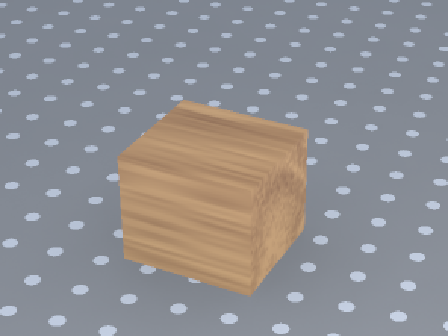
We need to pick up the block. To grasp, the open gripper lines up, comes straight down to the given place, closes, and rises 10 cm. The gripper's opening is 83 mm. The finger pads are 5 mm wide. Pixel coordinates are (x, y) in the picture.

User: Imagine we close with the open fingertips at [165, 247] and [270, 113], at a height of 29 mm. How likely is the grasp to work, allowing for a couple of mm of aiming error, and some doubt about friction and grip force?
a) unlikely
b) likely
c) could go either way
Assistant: b
